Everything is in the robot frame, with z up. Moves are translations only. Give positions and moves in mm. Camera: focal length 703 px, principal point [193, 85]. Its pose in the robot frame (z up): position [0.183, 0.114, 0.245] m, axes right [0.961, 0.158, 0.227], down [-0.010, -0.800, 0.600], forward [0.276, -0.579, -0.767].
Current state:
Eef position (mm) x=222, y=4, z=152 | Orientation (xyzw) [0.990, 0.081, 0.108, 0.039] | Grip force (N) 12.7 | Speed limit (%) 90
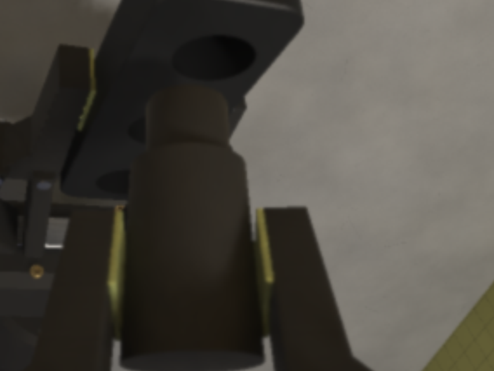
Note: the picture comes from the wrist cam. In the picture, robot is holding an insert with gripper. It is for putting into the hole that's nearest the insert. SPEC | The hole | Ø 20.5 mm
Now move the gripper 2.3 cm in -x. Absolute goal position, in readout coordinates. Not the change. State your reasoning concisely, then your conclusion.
Now at x=222, y=4, z=152
Move by x=-23, y=0, z=0
x: 222 - 23 = 199
y: 4 + 0 = 4
z: 152 + 0 = 152
Final answer: x=199, y=4, z=152

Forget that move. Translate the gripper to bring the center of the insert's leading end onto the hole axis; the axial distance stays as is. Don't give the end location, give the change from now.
x=8, y=-1, z=0
